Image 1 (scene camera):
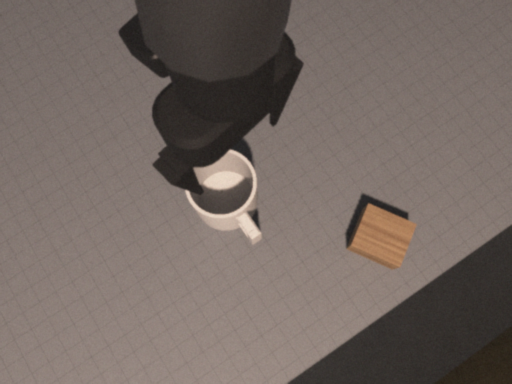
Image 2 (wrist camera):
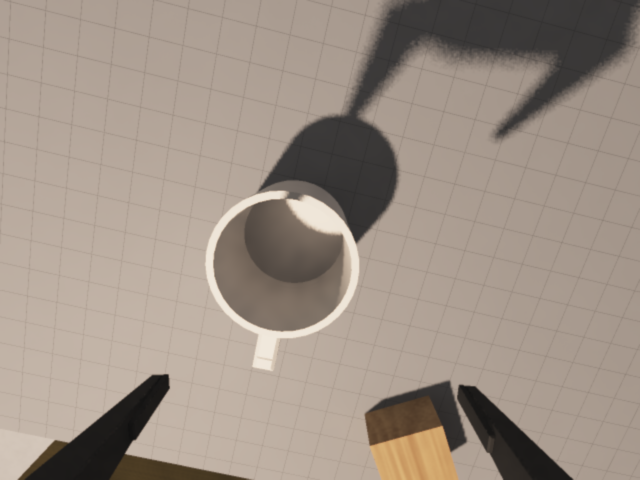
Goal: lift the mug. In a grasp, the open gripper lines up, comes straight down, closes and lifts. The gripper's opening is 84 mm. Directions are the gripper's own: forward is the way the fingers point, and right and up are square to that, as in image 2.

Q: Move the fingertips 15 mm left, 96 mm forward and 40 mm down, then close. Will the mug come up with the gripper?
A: Yes.

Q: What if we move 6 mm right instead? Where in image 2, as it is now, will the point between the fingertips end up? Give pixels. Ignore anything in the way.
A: [335, 386]

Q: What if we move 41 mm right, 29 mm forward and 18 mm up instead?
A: [432, 296]

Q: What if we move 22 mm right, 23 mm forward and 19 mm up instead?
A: [381, 298]

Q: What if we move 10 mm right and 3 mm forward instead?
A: [348, 381]

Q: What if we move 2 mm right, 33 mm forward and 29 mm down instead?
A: [317, 401]

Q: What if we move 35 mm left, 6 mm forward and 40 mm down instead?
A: [204, 477]

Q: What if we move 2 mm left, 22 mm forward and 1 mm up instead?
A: [308, 344]
